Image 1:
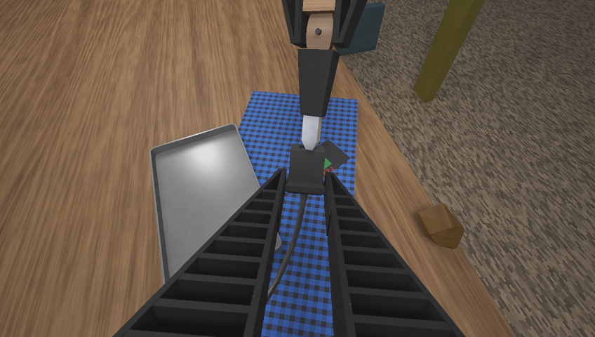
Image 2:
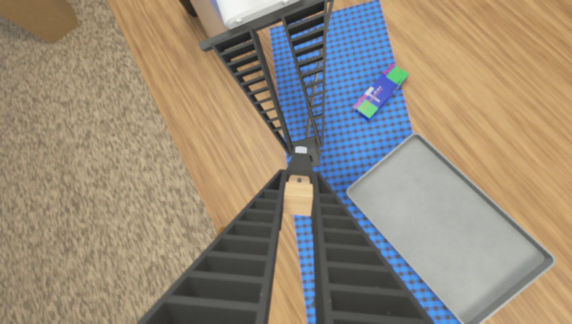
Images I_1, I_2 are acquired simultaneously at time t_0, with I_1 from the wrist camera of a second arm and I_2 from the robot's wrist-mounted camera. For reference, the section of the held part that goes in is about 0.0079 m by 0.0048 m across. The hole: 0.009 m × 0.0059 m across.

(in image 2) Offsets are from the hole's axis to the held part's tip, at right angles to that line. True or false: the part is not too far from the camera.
True
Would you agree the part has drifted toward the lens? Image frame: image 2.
Yes
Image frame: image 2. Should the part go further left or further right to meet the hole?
right
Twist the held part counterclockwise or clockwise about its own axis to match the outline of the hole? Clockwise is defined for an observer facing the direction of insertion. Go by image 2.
counterclockwise
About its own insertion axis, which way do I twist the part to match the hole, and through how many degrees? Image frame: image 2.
Counterclockwise, through 21.7 degrees.
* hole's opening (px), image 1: (307, 147)
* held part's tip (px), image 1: (309, 149)
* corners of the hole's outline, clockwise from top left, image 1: (299, 145), (316, 146), (316, 149), (299, 147)
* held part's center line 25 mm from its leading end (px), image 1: (314, 95)
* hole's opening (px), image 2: (306, 159)
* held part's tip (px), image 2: (301, 147)
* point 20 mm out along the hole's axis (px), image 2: (306, 172)
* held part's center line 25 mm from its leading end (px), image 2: (300, 163)
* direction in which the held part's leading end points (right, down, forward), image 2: [0.08, -0.46, 0.89]
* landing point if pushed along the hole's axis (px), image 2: (301, 147)
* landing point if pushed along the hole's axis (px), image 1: (309, 152)
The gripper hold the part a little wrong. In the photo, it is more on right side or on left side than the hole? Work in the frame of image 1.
Right side
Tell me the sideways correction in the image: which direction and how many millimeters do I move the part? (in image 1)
Left, 1.0 mm
